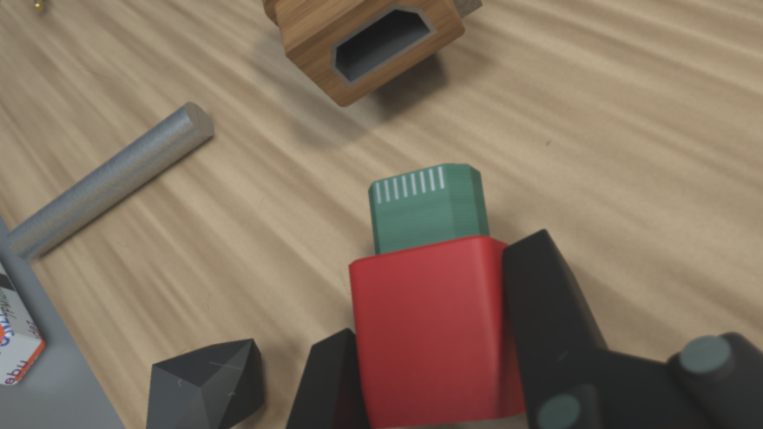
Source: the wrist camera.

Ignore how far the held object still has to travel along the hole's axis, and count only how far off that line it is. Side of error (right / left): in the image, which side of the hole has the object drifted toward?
Left

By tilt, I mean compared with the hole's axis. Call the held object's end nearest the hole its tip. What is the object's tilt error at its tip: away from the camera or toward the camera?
The tip is off by 20° toward the camera.

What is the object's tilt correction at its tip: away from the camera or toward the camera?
The tip needs 20° away from the camera.

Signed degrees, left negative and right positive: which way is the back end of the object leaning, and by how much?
-11°

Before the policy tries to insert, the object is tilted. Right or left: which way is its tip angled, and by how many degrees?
Right, 11 degrees
